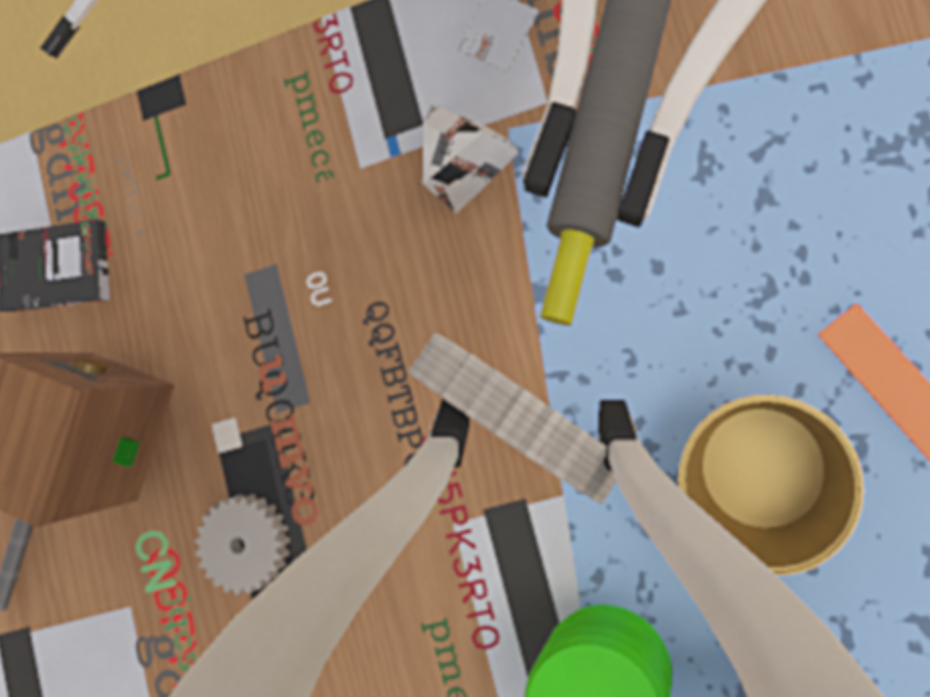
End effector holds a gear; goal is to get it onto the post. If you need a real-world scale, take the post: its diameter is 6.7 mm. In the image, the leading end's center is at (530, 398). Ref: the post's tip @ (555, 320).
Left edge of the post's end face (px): (539, 316)
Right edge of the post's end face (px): (572, 325)
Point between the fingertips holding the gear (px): (533, 414)
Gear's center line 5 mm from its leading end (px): (515, 420)
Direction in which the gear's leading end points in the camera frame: [0.56, -0.82, 0.14]
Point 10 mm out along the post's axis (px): (543, 369)
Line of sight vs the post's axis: 78.7°
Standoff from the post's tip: 16 mm
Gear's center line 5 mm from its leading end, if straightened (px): (523, 424)

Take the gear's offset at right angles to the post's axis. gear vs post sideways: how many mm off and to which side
1 mm, left

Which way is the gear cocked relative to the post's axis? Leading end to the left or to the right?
Right

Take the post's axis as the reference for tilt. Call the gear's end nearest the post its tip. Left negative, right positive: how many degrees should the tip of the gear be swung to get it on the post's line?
-19.4°

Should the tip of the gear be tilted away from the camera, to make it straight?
Yes
